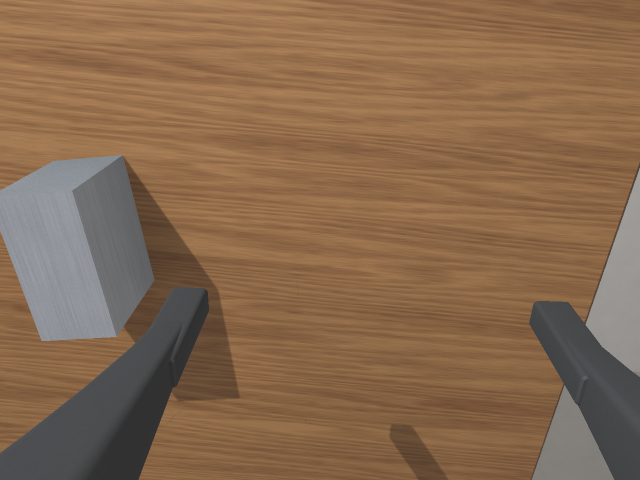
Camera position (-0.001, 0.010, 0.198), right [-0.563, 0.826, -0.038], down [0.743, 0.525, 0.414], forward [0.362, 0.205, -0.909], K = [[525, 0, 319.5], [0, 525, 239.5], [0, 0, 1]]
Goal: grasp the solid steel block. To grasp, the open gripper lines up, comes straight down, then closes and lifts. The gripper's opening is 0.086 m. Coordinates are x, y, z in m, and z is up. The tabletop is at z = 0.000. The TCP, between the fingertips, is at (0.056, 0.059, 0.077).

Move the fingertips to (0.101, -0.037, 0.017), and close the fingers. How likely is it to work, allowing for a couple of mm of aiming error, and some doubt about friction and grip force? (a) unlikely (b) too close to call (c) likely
c

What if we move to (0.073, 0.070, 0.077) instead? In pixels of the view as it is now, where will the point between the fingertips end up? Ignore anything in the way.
(362, 366)

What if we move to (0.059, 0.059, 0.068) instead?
(361, 295)

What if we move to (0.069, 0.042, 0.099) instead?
(281, 356)

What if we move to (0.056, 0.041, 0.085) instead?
(311, 287)
